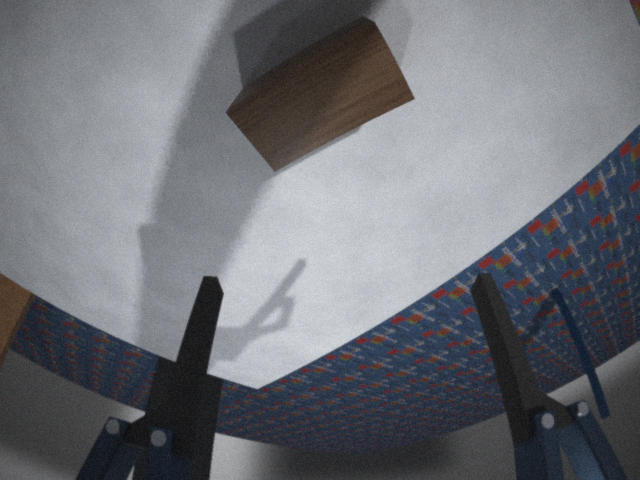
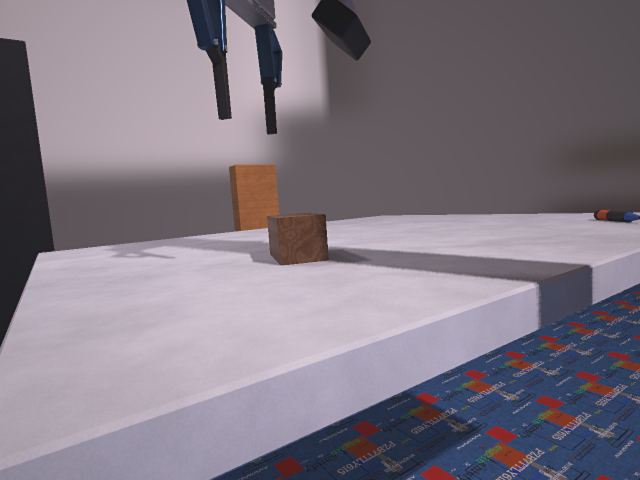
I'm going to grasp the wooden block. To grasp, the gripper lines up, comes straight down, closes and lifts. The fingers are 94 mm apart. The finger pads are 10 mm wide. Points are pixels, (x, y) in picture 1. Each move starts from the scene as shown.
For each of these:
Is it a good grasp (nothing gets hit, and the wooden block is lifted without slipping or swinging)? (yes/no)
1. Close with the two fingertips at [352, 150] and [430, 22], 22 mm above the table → no
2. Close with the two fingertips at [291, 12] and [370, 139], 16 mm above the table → yes
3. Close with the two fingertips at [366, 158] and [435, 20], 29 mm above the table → no
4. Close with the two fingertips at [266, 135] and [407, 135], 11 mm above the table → no
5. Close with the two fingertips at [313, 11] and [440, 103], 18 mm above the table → no
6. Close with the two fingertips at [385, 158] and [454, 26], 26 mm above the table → no
